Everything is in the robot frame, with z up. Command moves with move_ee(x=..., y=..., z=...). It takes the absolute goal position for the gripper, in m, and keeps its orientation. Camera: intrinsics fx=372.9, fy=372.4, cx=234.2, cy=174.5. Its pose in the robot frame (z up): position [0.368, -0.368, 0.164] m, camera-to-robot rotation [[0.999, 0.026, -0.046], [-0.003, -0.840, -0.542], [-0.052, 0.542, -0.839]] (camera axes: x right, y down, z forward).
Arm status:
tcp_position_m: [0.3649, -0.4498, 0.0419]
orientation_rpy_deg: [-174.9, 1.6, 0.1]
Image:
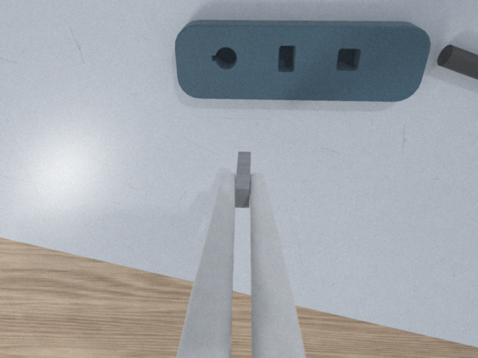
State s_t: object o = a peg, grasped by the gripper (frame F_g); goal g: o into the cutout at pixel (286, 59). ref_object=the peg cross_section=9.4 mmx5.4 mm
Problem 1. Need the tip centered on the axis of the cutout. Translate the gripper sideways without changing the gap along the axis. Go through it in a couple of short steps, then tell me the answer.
Now at [0.3649, -0.4498, 0.0419]
Move by [0.0162, 0.0383, 0.0000]
x: 0.3649 + 0.0162 = 0.3811
y: -0.4498 + 0.0383 = -0.4115
z: 0.0419 + 0.0000 = 0.0419
So: move_ee(x=0.3811, y=-0.4115, z=0.0419)
